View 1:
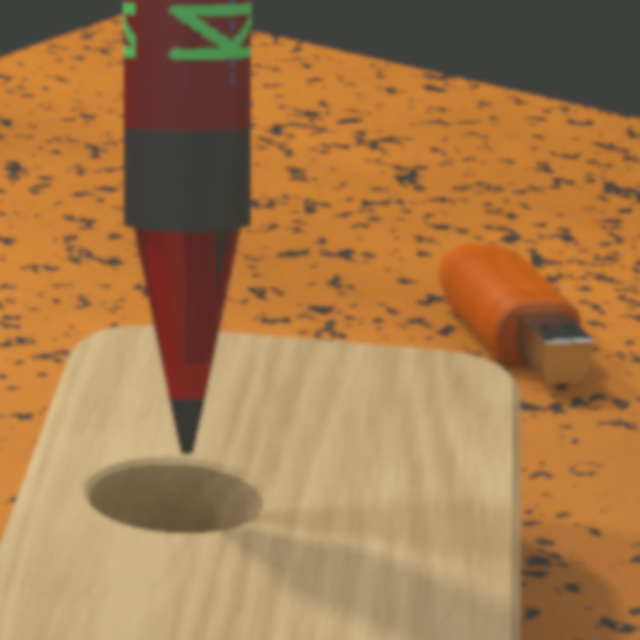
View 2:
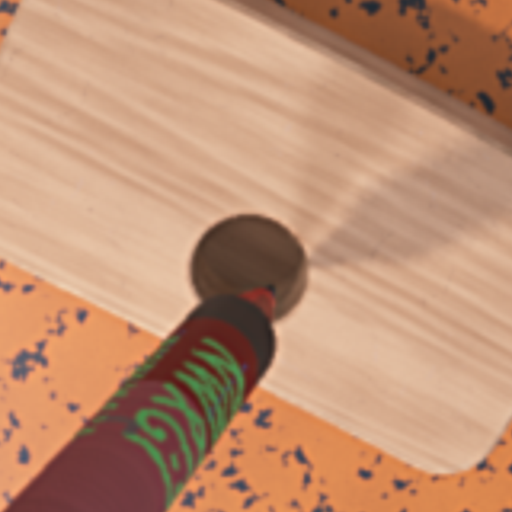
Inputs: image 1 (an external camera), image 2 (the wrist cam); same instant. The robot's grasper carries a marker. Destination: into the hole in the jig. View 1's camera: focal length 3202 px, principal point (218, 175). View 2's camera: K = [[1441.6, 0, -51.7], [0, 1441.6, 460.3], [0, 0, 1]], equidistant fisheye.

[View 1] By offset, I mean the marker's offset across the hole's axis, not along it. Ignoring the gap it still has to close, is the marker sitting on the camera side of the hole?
Yes

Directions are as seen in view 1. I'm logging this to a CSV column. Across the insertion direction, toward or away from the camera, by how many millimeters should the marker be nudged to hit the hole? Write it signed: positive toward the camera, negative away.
-3.9

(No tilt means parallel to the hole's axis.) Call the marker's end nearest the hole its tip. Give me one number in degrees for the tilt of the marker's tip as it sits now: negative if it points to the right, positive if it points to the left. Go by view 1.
-3°

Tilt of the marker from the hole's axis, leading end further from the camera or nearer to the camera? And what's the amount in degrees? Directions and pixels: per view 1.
Nearer, 13°

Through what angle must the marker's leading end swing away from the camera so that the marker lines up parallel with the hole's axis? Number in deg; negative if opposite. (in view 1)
13
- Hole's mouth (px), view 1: (176, 494)
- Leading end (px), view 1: (186, 453)
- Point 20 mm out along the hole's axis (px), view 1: (185, 342)
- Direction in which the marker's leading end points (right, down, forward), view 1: [0.00, 0.99, 0.10]
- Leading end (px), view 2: (271, 289)
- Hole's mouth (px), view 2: (249, 272)
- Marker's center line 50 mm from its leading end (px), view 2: (189, 389)
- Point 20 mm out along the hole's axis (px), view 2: (246, 311)
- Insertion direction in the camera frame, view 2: [0.22, -0.44, 0.87]
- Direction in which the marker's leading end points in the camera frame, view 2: [0.43, -0.39, 0.81]
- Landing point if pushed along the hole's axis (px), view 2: (271, 276)
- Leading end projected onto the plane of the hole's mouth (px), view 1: (183, 507)

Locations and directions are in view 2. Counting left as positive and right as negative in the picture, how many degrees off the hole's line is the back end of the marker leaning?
13°

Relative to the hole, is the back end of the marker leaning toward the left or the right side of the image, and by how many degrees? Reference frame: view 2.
Toward the left side, 13 degrees
